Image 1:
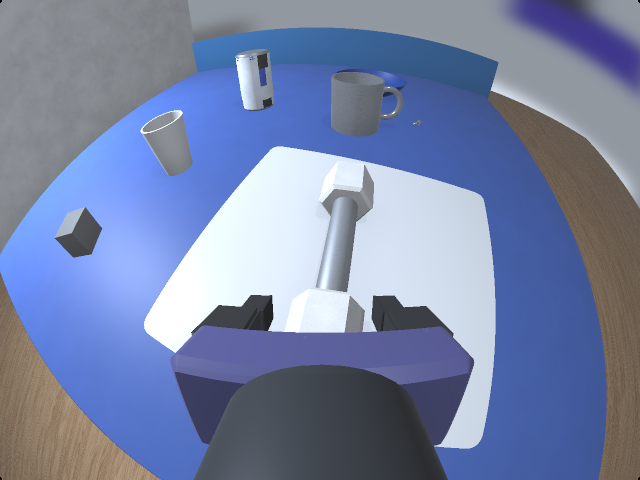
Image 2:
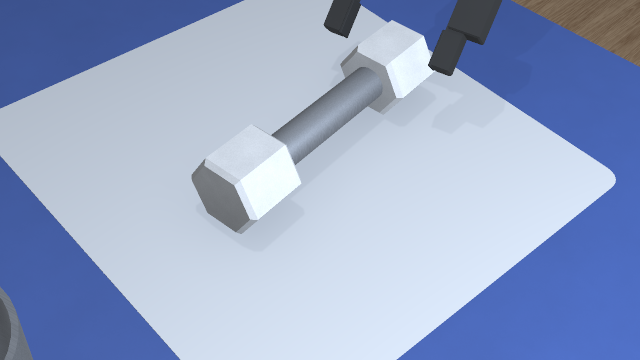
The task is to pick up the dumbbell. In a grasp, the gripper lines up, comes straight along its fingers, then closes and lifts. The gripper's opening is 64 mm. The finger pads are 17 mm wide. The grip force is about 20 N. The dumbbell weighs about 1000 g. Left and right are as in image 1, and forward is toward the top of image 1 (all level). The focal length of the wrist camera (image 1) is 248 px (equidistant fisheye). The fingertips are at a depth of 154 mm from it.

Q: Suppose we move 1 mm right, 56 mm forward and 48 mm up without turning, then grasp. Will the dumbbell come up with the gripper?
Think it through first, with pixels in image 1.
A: Open fingertips: [272, 190] and [375, 191]
Their height above the table: 91 mm
Way in: clear.
Between the pads: nothing. They close 56 mm to the side of it.
Answer: No

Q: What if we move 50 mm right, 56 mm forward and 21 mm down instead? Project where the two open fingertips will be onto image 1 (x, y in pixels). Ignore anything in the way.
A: [343, 253] and [416, 252]

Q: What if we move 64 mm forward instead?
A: [281, 230] and [362, 230]
